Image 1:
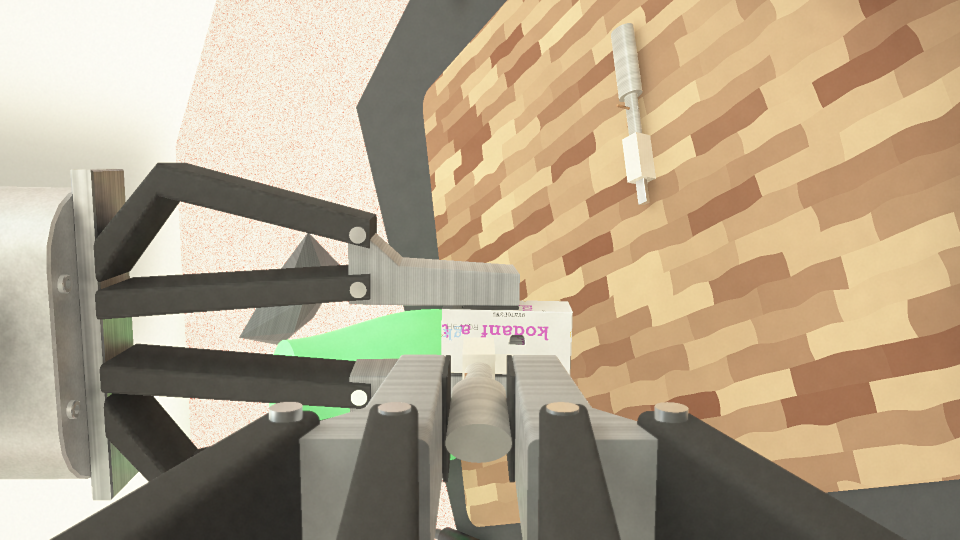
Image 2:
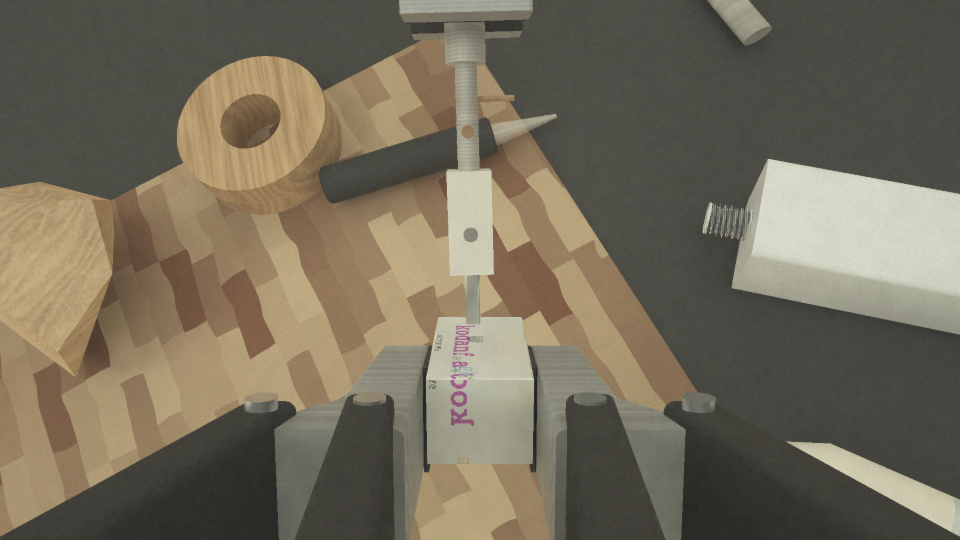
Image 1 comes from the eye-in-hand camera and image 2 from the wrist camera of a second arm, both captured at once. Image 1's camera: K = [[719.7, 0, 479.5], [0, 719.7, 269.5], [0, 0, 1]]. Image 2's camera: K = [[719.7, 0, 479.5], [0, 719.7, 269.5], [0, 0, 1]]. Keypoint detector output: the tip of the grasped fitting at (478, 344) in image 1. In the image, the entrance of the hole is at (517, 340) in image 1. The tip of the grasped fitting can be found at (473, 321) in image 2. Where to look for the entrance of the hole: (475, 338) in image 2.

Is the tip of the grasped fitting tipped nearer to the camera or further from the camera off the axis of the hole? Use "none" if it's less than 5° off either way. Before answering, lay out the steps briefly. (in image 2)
If it were straight, the grasped fitting would be seen about 73° from end-on
It's seen about 75° from end-on
Its tail end leans 75 - 73 = 2° further from the camera, so its tip points nearer to the camera
Answer: none

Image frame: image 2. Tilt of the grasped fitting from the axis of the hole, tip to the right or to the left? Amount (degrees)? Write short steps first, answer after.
Tip at (473, 321)
50 mm back along its center line: (464, 36)
If it were straight, that would be at (472, 35)
The difference has a component of 8.0 px to the left
At about 5.93 px/mm, that's 8.0 / 5.93 = 1.3 mm
Its tail end leans asin(1.3 / 50) = 1° that way, so its tip points to the right
Answer: Right, 1°

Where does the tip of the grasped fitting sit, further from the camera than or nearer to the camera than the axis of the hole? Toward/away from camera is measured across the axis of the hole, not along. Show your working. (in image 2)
Image 2: tip at (473, 321), hole at (475, 338)
Image 1: tip at (478, 344), hole at (517, 340)
Let g be the gap along the axis, d the offset away from image 2's camera, and s the offset to the right in image 2
s ≈ -0.4 mm
In image 2 it looks 3.1 mm out along the axis: 0.95 g + 0.31 d = 3.1
In image 1 it looks -10.6 mm across the axis (right is positive): 1.0 d - 0.09 s = -10.6
Solving: g = 6.7 mm, d = -10.6 mm
Answer: Nearer

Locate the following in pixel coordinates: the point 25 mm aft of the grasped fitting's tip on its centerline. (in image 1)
(478, 367)

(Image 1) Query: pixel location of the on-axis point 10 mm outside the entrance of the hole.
(518, 349)

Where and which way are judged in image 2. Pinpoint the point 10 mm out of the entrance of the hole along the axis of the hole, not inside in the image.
(475, 289)

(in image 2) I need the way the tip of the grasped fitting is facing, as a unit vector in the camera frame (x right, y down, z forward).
[0.03, 0.98, 0.19]

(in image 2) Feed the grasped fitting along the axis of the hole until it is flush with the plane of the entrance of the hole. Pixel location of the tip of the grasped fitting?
(473, 356)

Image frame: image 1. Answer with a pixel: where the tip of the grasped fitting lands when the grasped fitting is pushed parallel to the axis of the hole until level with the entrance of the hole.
(479, 338)

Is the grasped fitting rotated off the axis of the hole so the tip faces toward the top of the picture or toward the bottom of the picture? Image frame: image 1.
Down

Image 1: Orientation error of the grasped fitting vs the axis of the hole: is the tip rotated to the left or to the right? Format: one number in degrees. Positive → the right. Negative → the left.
-2

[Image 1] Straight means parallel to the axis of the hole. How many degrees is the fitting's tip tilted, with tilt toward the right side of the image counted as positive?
-2°
